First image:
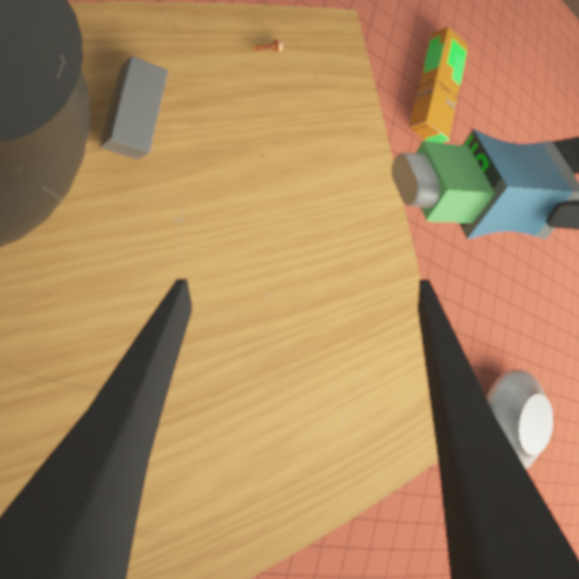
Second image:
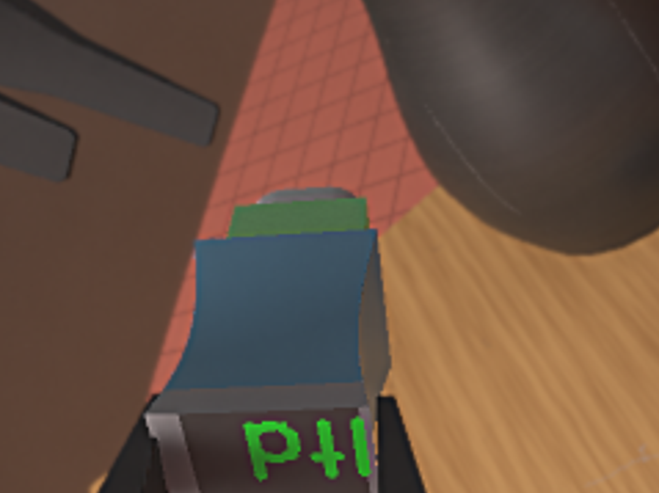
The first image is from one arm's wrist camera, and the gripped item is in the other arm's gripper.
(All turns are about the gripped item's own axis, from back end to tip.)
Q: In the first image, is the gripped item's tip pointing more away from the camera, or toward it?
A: toward
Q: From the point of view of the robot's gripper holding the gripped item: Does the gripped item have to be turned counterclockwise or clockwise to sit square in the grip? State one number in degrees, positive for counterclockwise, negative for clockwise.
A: -5
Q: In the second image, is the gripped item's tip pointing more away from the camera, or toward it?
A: away
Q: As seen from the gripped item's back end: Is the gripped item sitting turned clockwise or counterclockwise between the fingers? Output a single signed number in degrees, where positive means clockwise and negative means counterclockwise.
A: -5
